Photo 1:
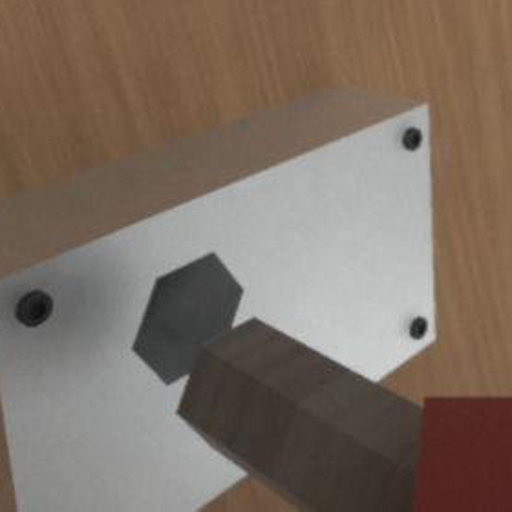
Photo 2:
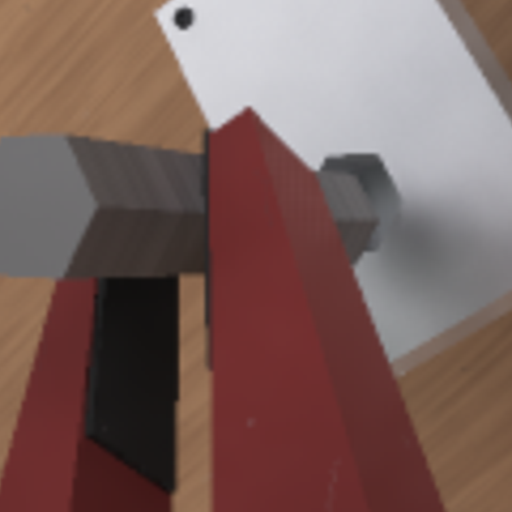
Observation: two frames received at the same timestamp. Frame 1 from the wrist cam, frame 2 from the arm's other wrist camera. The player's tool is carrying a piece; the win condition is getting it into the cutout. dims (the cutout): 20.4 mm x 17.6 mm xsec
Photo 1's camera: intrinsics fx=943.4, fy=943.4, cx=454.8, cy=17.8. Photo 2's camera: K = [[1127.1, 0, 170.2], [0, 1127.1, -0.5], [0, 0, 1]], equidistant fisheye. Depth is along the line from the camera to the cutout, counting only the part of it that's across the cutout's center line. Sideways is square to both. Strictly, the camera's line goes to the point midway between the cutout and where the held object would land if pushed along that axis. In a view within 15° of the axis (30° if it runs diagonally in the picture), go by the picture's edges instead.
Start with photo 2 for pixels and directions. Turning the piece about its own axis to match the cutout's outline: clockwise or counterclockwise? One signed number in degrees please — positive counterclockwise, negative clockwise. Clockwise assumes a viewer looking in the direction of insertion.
0
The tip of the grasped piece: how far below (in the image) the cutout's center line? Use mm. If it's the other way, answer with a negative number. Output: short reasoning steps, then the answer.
Tip at (330, 221), cutout at (351, 202)
Gap along the axis ≈ 16.4 mm
Pushed straight in, it lands at (369, 226)
Its miss has a component of 20.8 px down in the image
Scale that way ≈ 5.58 px/mm
Offset = 20.8 / 5.58 = 3.7 mm
Answer: 3.7
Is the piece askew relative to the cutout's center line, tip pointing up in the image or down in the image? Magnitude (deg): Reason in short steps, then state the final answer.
Tip at (330, 221)
50 mm back along its center line: (170, 214)
If it were straight, that would be at (163, 199)
The difference has a component of 14.2 px down in the image
At about 7.84 px/mm, that's 14.2 / 7.84 = 1.8 mm
Its back end leans asin(1.8 / 50) = 2° that way, so its tip points up in the image
Answer: up, 2°
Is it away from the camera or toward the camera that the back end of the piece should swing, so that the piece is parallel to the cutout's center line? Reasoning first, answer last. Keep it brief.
Tip at (330, 221)
50 mm back along its center line: (170, 214)
If it were straight, that would be at (163, 199)
The difference has a component of 9.2 px toward the camera
At about 6.56 px/mm, that's 9.2 / 6.56 = 1.4 mm
Its back end leans asin(1.4 / 50) = 2° that way, so its tip points away from the camera
Answer: away
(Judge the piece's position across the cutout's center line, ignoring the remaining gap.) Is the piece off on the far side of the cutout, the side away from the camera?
No
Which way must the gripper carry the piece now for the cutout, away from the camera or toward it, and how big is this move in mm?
Away from the camera, 4.2 mm.
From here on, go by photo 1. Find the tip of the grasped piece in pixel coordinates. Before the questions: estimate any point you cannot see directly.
(231, 380)
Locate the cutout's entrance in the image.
(190, 317)
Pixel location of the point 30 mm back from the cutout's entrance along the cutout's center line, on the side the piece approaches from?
(332, 390)
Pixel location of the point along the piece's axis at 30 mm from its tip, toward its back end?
(389, 479)
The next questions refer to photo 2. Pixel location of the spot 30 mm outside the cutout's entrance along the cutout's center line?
(273, 189)
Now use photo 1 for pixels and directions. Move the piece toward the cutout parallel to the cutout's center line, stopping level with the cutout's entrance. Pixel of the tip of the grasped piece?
(159, 340)
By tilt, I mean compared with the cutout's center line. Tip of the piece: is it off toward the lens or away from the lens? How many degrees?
Away from the lens, 2°
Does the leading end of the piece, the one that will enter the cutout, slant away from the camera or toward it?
away
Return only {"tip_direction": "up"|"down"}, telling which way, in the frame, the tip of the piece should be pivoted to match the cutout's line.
{"tip_direction": "down"}
